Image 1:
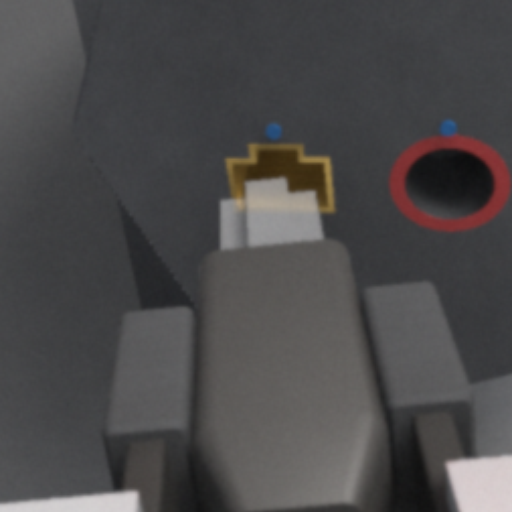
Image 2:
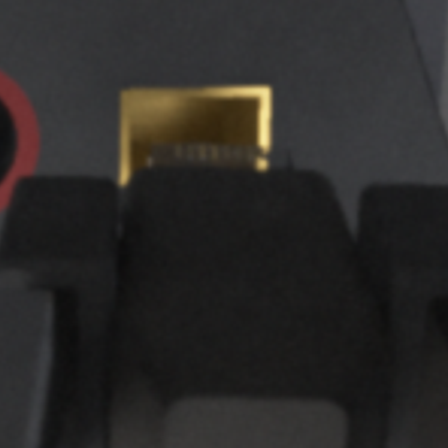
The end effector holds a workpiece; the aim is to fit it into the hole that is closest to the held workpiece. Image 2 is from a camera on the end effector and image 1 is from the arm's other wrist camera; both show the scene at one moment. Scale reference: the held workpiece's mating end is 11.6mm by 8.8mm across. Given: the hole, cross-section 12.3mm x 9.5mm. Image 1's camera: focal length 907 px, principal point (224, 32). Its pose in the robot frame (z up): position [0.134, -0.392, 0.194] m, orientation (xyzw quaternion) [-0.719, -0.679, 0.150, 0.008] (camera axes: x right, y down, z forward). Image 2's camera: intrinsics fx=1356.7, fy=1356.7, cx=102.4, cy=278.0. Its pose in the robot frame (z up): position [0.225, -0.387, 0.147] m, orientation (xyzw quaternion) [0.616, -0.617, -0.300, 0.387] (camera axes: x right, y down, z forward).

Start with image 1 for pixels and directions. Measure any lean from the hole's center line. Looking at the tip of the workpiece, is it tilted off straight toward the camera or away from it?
Away
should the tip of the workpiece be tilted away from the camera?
no
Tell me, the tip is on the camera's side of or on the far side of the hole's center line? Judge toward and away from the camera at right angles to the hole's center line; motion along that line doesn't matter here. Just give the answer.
Camera's side
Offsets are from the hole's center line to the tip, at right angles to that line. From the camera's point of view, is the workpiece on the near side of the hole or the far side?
The near side.
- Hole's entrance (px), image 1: (280, 185)
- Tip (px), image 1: (270, 217)
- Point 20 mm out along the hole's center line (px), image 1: (261, 292)
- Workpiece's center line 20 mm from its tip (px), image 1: (279, 323)
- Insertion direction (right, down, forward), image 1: [0.16, -0.46, 0.87]
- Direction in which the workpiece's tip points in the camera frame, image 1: [0.00, -0.36, 0.93]
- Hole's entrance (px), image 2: (194, 136)
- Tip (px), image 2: (217, 180)
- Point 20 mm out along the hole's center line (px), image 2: (248, 190)
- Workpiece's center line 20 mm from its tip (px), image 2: (229, 273)
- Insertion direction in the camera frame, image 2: [-0.15, -0.31, 0.94]
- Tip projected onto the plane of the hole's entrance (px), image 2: (195, 156)
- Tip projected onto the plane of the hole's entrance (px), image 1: (278, 173)
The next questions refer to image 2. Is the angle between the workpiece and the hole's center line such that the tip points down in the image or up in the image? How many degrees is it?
6 degrees up
